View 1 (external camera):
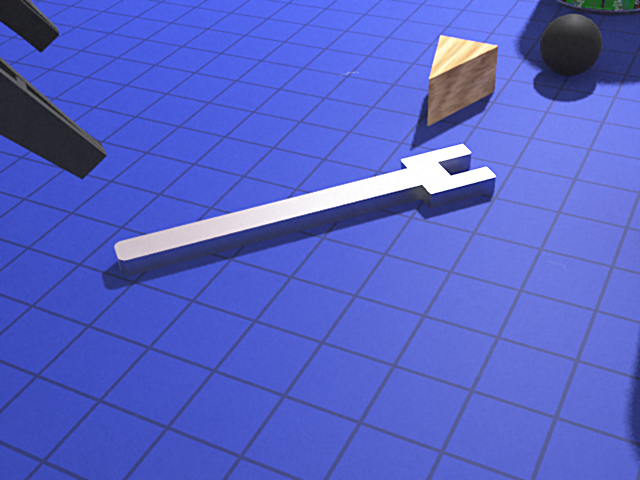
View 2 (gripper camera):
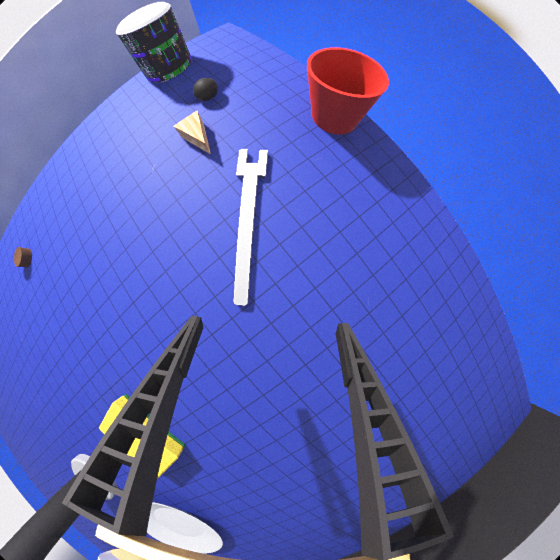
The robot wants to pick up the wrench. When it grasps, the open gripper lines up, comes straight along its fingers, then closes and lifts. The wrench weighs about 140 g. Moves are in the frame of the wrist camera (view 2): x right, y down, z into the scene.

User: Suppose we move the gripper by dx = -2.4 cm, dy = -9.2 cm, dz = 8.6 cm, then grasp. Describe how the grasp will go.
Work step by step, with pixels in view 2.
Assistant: Open fingertips: (207, 212) and (289, 212)
Their height above the table: 0.7 cm
Way in: clear.
The fingers overlap it by 0.4 cm from their tips.
Width at the pads: 1.2 cm
Once gripped, the pads press on it head-on.
Weight: about 140 g
Center of mass: (247, 215)
The pads can hold that.
Answer: It's held firmly, and lifts cleanly.

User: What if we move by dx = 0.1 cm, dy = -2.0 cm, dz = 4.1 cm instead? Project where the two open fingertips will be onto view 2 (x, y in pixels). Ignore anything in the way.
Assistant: (219, 287) and (325, 291)

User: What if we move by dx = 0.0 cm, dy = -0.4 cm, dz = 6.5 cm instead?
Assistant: (225, 304) and (319, 308)

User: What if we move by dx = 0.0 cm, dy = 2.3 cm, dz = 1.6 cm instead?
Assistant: (211, 351) and (330, 357)

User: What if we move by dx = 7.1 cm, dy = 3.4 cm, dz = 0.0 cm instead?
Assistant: (319, 377) and (429, 370)

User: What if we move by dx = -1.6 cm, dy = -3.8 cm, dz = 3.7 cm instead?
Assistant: (197, 263) and (304, 267)

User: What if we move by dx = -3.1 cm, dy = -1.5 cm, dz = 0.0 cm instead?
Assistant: (156, 295) and (283, 302)

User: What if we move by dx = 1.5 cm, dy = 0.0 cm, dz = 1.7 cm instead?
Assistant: (232, 318) and (352, 322)
